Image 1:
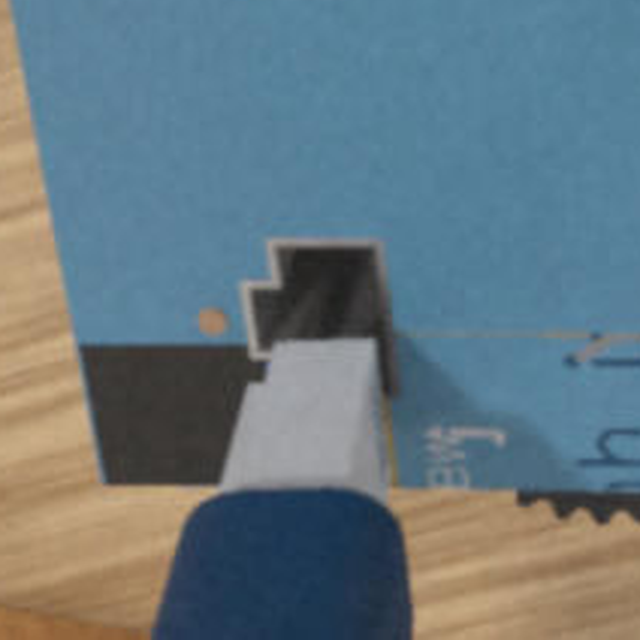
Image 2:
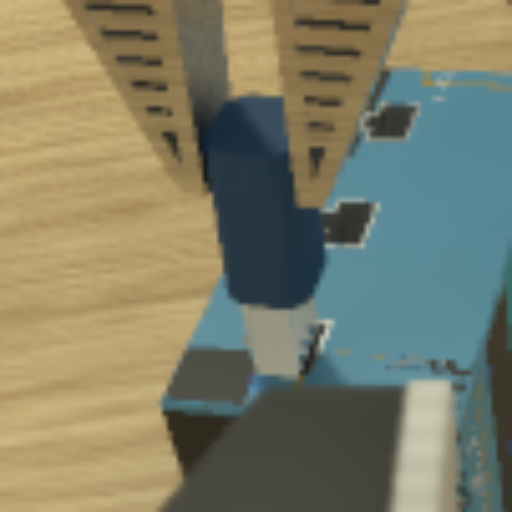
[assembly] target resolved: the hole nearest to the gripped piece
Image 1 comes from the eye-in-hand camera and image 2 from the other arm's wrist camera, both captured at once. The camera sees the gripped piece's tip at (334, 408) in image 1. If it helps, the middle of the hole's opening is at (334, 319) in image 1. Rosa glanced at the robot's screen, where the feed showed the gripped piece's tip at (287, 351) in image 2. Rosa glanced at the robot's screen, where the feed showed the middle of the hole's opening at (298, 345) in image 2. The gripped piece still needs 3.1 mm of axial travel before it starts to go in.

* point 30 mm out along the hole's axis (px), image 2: (267, 192)
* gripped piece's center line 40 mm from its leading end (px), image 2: (259, 141)
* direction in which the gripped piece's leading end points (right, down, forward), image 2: [-0.04, 0.72, 0.69]
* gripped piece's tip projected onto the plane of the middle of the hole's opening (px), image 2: (290, 366)
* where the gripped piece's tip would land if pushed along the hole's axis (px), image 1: (344, 378)
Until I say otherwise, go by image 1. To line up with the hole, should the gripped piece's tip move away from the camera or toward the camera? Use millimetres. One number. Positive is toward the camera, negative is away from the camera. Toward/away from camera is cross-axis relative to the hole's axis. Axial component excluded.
+5
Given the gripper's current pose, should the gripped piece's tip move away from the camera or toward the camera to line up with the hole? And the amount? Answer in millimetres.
toward, 5 mm
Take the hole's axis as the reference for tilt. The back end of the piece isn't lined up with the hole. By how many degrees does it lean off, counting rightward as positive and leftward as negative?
+4°
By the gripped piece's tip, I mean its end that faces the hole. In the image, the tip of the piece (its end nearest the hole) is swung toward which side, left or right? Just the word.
left
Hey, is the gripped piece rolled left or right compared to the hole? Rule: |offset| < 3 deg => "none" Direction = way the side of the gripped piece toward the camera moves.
none
